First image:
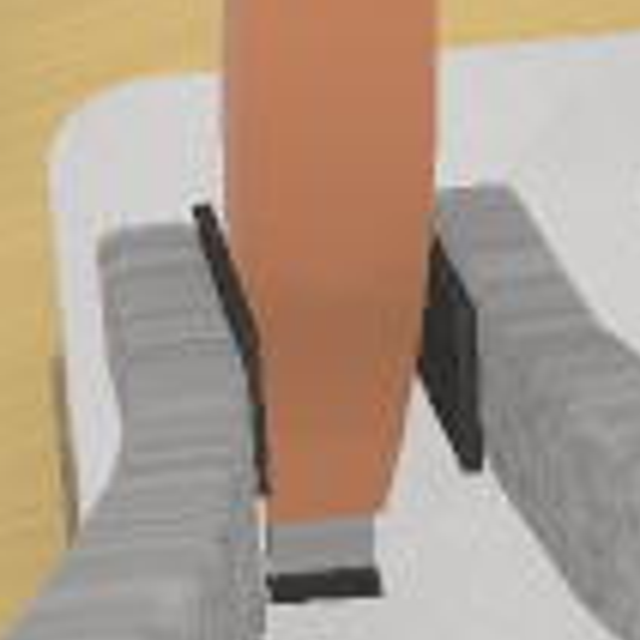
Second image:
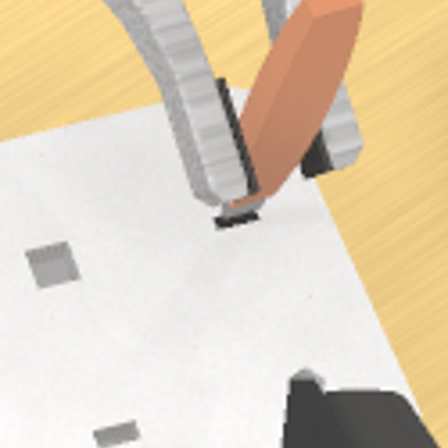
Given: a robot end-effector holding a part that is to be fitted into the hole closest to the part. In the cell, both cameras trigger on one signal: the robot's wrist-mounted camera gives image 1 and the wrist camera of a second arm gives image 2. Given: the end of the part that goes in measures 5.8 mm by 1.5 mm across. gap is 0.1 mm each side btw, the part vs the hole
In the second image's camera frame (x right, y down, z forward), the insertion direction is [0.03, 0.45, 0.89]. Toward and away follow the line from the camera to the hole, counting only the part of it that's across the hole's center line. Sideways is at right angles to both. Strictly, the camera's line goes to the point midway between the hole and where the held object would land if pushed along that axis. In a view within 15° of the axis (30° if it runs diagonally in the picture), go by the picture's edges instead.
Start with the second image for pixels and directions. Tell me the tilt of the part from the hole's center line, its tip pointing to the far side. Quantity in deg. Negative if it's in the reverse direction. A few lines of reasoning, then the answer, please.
Tip at (241,209)
50 mm back along its center line: (321,29)
If it were straight, that would be at (315,11)
The difference has a component of 15.3 px to the near side
At about 6.8 px/mm, that's 15.3 / 6.8 = 2.2 mm
Its rear end leans asin(2.2 / 50) = 3° that way, so its tip points to the far side
So: 3
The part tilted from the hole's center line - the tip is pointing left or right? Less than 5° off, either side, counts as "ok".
ok
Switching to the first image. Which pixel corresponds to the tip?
(319,560)
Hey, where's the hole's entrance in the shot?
(324,585)
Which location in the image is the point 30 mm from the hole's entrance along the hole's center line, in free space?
(332,229)
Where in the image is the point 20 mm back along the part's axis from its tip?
(324,314)
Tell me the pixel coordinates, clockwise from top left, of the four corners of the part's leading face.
(266,555), (367,544), (373,564), (271,576)
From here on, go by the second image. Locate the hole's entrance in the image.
(236,218)
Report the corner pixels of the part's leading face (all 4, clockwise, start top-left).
(220,210), (257,199), (261,208), (224,219)
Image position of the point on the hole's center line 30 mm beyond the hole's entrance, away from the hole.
(276,109)
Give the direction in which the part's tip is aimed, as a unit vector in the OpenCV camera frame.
[0.02, 0.41, 0.91]
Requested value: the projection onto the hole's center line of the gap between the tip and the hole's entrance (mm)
2.5 mm
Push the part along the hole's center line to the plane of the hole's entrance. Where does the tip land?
(237,217)
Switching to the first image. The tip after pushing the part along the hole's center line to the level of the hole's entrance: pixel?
(319,586)
